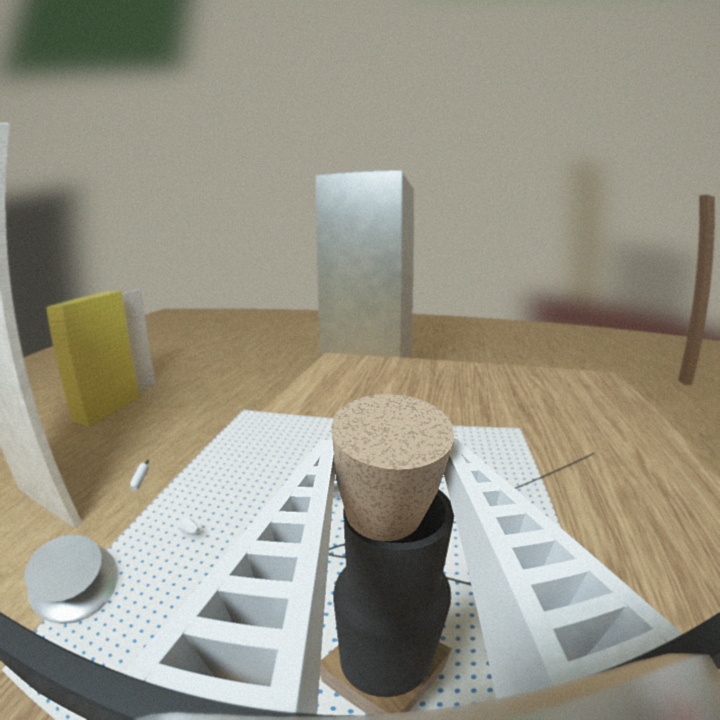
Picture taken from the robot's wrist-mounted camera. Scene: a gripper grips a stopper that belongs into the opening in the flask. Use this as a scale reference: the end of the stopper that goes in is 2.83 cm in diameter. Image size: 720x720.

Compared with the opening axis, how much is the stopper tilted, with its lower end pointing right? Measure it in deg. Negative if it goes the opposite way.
-3
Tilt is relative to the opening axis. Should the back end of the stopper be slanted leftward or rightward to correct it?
It should be slanted leftward.
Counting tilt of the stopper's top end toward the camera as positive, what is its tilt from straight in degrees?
8°
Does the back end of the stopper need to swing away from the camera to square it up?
Yes
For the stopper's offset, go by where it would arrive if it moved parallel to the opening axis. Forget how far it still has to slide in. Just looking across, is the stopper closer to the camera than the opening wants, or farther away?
closer
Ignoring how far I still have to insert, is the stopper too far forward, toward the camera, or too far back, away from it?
It's too far forward.
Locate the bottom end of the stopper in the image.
(384, 510)
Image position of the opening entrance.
(399, 509)
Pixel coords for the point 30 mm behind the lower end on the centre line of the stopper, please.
(392, 431)
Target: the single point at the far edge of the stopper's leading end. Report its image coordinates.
(386, 483)
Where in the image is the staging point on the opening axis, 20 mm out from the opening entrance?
(402, 455)
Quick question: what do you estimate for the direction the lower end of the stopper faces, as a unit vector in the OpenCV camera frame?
[-0.03, 0.89, 0.45]
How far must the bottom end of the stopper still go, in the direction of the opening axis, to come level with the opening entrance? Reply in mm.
1.8 mm
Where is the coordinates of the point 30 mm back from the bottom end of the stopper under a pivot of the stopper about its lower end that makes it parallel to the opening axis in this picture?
(386, 422)
